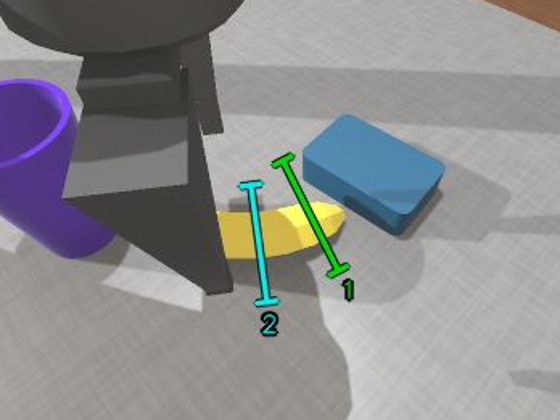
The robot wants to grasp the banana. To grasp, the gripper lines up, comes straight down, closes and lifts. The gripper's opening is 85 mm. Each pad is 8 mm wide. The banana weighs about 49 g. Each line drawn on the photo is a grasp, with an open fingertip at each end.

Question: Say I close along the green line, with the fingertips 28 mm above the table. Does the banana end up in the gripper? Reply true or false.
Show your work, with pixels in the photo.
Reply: Open fingertips: (282, 160) and (338, 270)
Way in: clear.
Between the pads: nothing. They close 2 mm short of it.
Answer: false
